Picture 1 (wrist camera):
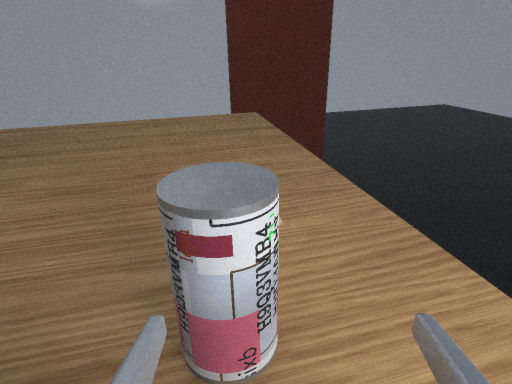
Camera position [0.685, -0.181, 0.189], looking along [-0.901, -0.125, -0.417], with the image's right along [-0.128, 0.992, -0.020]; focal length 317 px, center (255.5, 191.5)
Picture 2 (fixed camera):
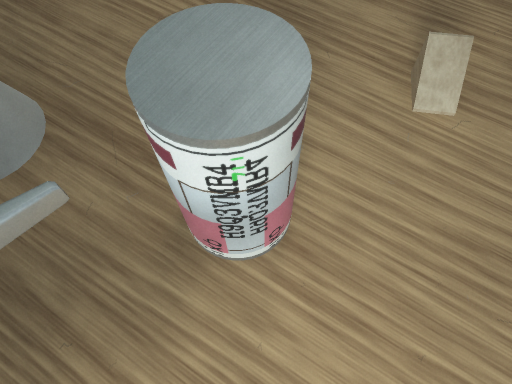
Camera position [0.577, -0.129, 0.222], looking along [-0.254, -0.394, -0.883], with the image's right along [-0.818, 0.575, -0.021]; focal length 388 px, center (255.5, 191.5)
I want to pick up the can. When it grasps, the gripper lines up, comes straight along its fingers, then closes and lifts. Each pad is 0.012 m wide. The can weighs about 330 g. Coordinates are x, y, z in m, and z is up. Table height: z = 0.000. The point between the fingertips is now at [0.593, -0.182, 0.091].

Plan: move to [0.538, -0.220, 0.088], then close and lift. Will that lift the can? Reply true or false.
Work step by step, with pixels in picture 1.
Open fingertips: [140, 244] and [311, 242]
Their height above the table: 0.088 m
Way in: clear.
The fingers overlap it by 0.023 m from their tips.
Width at the pads: 0.062 m
Once gripped, the pads press on it about 20° from head-on.
Weight: about 330 g
Center of mass: [225, 271]
The pads can hold that.
Answer: true
